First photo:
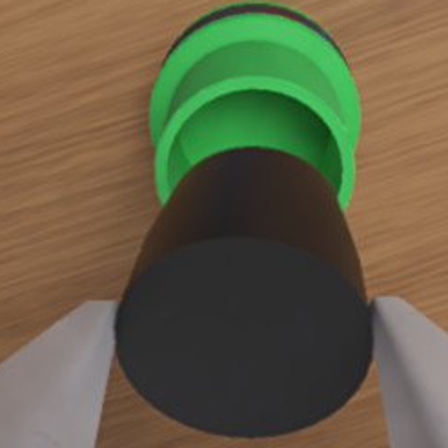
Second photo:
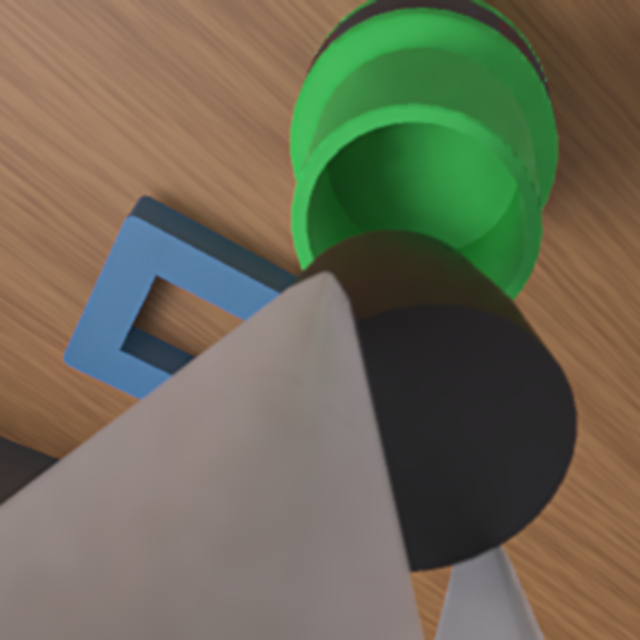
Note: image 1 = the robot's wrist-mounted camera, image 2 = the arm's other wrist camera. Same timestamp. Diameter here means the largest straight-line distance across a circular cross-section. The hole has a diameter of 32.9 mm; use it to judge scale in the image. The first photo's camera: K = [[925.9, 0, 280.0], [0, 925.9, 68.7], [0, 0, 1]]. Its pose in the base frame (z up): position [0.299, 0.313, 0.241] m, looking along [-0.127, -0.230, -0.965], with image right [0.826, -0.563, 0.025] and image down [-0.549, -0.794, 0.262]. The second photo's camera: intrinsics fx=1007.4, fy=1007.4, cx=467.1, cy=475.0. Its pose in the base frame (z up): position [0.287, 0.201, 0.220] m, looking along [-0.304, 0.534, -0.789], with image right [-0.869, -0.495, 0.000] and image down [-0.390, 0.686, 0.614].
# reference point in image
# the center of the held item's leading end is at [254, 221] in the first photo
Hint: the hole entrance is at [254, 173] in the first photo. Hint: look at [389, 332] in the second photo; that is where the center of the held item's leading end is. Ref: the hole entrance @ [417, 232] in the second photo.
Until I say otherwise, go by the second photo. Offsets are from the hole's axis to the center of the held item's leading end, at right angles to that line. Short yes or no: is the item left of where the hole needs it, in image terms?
Yes

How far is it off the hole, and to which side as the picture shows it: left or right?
2 mm to the left

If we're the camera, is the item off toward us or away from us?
away from us

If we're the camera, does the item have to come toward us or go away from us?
toward us

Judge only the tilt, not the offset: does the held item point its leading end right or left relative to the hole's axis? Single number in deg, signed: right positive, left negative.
-11

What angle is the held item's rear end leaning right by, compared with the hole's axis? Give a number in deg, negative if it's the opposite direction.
11

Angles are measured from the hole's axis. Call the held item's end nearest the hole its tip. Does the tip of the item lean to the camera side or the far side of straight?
It leans to the far side, by 4°.
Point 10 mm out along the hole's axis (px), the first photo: [254, 194]
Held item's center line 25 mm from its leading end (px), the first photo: [244, 331]
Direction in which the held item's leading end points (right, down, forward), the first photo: [0.03, -0.44, 0.90]
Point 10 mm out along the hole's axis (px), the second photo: [414, 262]
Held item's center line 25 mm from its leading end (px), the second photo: [419, 438]
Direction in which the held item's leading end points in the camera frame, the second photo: [-0.20, -0.57, 0.79]
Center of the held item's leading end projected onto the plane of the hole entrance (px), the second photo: [400, 240]
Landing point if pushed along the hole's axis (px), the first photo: [255, 159]

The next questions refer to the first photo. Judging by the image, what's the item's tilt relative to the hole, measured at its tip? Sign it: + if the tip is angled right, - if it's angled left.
3°

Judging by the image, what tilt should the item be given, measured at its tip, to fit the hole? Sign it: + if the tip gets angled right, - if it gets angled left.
-3°

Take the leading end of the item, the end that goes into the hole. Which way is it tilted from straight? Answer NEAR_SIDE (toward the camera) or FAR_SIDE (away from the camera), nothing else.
NEAR_SIDE

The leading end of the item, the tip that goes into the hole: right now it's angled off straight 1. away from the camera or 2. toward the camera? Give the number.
2
